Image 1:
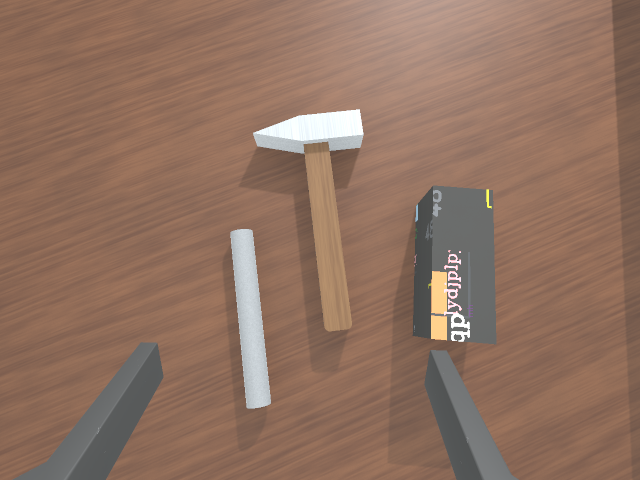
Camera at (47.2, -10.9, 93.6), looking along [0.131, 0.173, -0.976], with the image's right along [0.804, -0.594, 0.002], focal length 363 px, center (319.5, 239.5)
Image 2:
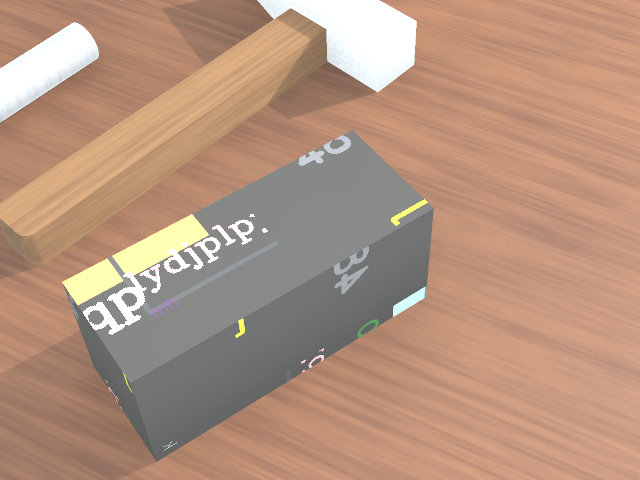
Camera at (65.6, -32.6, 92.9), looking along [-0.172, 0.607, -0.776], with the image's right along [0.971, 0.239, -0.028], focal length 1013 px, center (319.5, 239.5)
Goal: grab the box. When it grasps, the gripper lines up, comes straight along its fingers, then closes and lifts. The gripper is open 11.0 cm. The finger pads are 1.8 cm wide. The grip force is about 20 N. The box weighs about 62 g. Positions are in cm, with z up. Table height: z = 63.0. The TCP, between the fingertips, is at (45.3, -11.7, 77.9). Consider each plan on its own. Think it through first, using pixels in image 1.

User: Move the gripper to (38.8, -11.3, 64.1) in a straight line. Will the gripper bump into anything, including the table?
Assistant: Path of the gripper's tip: (293, 364) to (233, 391)
Height above the table: 14.9 cm to 1.1 cm
Nothing is in the way.
Answer: No

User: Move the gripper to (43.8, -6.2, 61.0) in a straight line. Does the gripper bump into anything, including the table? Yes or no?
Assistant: Path of the gripper's tip: (293, 364) to (256, 300)
Height above the table: 14.9 cm to -2.0 cm
After 13.3 cm, a finger hits the hammer at (333, 320).
Answer: Yes

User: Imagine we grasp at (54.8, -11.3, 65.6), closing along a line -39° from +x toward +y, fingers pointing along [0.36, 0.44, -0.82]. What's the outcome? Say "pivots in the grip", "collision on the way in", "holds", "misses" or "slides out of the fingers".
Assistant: Open fingertips: (329, 261) and (471, 268)
Their height above the table: 2.6 cm
Way in: a finger hits the box at (486, 302).
Answer: collision on the way in
